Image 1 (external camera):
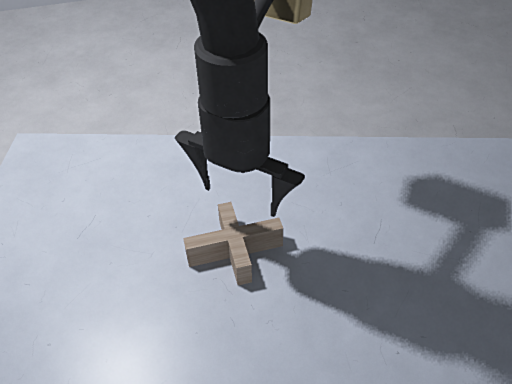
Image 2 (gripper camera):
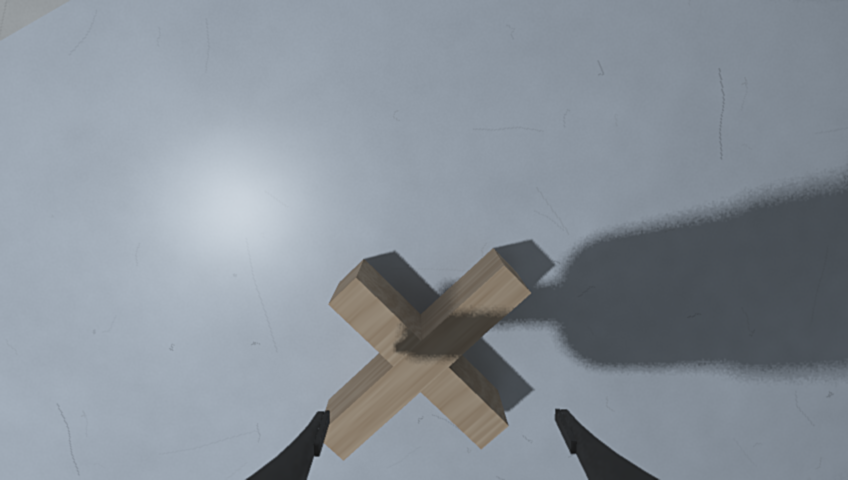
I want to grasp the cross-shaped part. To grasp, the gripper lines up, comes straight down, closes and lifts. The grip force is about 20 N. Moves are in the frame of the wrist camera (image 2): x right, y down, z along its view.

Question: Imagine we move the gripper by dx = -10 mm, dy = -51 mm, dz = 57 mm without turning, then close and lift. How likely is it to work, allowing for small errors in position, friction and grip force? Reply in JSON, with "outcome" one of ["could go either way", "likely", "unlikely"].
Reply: {"outcome": "unlikely"}
